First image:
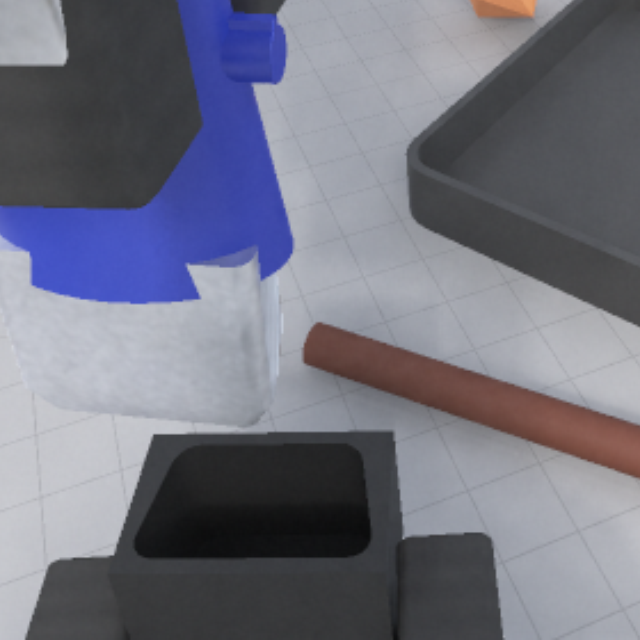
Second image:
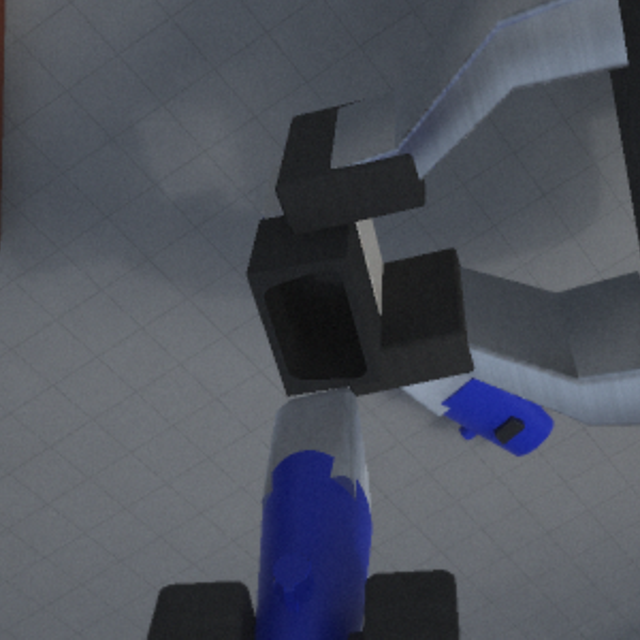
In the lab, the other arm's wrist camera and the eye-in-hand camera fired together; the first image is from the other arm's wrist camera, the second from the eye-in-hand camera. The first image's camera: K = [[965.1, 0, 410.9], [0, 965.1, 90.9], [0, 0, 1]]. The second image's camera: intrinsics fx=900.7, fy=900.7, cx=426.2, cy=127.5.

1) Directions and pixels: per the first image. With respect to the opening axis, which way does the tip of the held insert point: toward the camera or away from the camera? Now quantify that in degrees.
away, 1.7 deg
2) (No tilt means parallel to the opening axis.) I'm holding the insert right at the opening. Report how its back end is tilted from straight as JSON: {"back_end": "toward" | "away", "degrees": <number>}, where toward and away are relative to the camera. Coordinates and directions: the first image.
{"back_end": "toward", "degrees": 1.7}
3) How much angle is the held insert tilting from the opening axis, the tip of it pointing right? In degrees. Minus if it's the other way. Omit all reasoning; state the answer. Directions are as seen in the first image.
-1.6
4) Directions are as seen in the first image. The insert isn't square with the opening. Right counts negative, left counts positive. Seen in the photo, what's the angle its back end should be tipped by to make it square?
1.6°
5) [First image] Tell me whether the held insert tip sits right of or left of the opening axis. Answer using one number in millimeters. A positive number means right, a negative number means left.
-5
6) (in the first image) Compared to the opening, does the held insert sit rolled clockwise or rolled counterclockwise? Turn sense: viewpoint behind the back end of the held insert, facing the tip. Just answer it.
clockwise
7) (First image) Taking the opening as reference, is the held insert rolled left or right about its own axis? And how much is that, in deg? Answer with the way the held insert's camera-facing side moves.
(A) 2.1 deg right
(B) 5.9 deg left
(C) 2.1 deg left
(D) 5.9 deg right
B
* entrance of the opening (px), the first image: (259, 497)
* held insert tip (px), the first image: (171, 373)
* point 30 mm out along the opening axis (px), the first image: (206, 239)
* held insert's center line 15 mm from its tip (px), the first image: (141, 228)
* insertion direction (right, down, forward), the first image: [0.06, 0.87, 0.49]
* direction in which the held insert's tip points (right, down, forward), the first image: [0.02, 0.86, 0.51]
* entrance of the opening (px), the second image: (315, 329)
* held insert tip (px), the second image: (325, 438)
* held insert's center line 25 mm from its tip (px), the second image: (311, 603)
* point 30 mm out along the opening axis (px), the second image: (295, 490)
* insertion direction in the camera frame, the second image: [-0.03, -0.45, 0.89]
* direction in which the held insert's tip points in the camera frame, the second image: [-0.04, -0.41, 0.91]
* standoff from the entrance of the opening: 18 mm
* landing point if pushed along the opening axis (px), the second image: (333, 351)
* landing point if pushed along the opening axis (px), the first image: (206, 514)
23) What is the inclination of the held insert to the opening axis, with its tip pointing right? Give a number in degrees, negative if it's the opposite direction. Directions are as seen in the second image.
-0.2
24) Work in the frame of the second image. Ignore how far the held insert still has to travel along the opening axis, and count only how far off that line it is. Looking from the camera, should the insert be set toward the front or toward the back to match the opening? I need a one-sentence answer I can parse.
It should be set toward the front.
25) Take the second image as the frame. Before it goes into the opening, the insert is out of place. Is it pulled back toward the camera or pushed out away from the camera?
Pushed out
